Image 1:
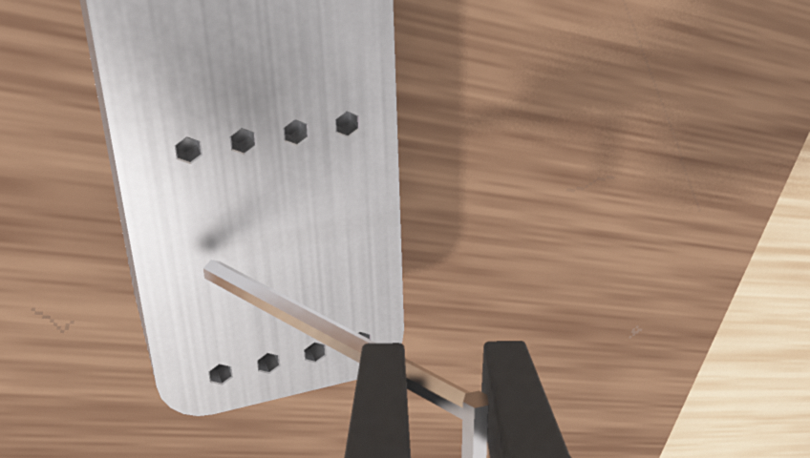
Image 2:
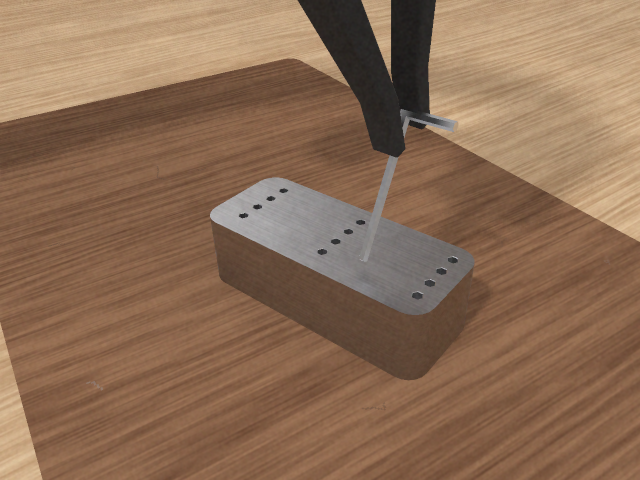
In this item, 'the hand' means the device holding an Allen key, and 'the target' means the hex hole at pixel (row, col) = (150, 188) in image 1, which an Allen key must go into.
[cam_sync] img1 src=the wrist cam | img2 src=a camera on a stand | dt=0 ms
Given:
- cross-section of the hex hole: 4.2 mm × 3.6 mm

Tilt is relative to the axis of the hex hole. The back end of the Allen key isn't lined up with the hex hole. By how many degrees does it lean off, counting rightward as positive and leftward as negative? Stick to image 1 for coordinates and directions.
+26°
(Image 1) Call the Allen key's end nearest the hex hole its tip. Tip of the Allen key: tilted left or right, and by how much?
Left by 26°
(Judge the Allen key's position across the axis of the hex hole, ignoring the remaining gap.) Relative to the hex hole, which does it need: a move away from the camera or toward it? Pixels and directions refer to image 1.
toward
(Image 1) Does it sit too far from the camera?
Yes.
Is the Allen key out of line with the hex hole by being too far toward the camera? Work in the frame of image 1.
No
